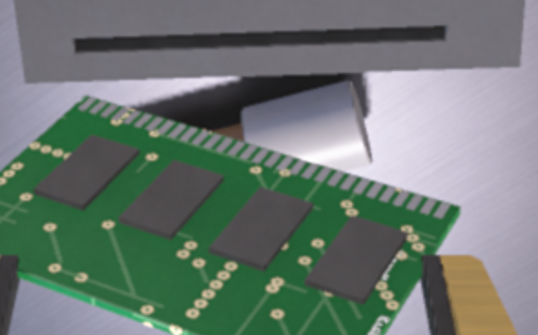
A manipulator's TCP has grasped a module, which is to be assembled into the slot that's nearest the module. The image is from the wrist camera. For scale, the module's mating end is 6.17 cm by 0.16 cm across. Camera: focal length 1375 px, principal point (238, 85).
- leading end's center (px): (262, 150)
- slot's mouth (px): (259, 39)
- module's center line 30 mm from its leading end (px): (158, 269)
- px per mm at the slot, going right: 5.9
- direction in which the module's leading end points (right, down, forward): [0.47, -0.49, 0.74]
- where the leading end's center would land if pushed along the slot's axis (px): (259, 39)
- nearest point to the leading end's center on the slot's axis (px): (262, 150)

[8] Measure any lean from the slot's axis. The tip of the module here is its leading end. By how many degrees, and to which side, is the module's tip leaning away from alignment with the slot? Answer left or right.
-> 28 degrees, right

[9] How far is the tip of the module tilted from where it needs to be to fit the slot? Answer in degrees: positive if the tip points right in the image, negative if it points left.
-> +28°

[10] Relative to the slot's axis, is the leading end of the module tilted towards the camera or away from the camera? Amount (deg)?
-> towards, 1°

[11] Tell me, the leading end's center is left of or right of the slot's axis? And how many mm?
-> 0 mm

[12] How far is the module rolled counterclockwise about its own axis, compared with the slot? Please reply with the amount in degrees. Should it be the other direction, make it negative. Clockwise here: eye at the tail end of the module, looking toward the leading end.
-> -2
